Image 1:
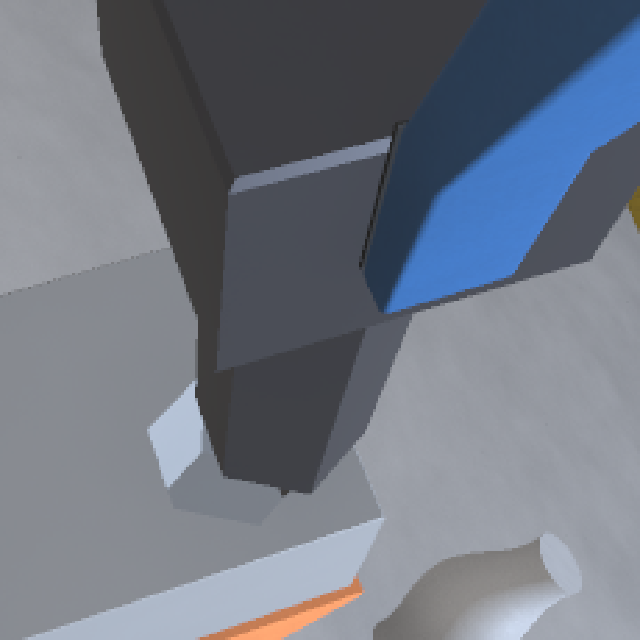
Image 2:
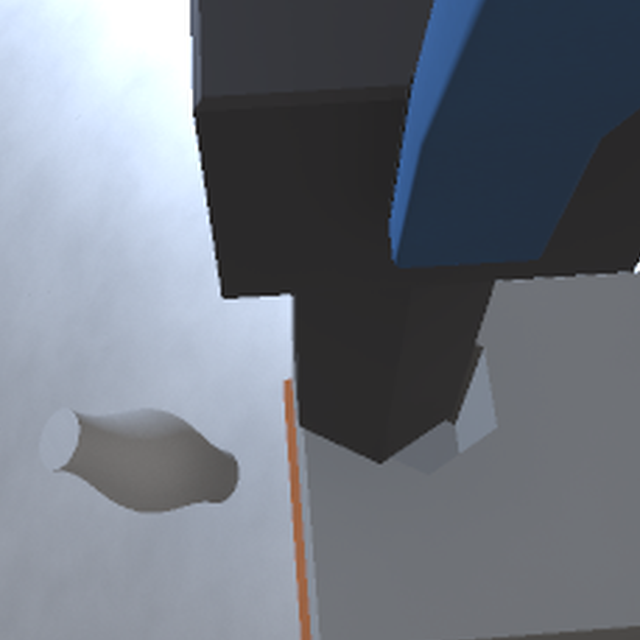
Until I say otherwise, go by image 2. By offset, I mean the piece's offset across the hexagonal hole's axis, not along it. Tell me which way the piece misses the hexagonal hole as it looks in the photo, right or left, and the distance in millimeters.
Left, 11 millimeters
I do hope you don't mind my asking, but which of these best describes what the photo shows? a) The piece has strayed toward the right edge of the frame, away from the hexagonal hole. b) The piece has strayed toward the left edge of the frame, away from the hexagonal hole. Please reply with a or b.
b
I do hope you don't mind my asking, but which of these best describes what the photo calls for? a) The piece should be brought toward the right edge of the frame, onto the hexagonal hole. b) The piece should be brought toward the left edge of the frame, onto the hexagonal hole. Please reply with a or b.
a
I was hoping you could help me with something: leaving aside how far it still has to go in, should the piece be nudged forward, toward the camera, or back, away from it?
back
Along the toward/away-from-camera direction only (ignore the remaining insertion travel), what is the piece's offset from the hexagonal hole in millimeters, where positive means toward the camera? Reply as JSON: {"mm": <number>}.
{"mm": 4}
